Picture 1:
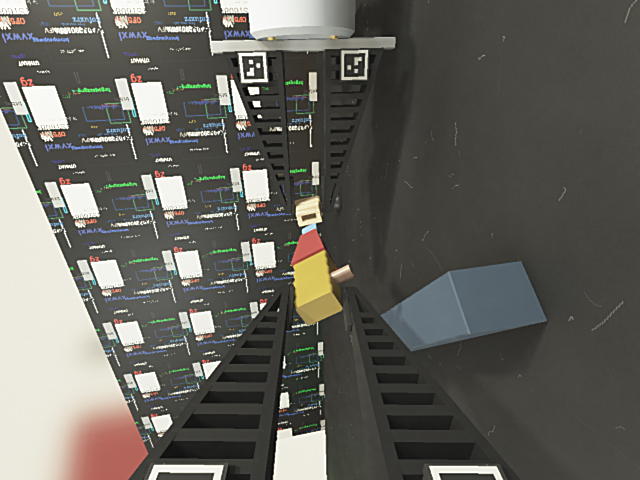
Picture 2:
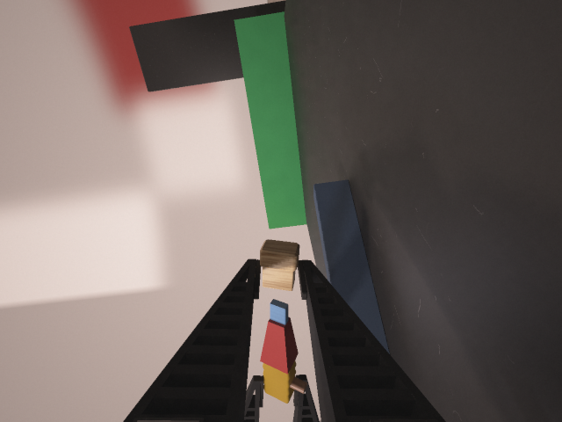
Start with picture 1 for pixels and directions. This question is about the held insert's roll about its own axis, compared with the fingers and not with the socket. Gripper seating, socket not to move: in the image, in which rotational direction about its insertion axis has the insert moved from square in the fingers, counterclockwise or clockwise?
Counterclockwise

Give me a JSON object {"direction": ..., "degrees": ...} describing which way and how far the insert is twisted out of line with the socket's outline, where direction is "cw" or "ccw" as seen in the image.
{"direction": "ccw", "degrees": 16}

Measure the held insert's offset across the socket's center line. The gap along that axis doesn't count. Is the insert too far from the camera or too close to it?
Too far from the camera, by 1.3 mm.

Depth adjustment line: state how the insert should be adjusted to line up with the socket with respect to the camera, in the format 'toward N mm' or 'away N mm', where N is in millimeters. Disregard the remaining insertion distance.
toward 1.3 mm

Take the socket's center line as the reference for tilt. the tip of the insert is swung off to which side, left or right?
left

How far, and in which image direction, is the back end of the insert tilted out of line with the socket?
2° to the right

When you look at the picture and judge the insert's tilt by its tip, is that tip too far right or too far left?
The tip is too far left.

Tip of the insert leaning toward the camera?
Yes
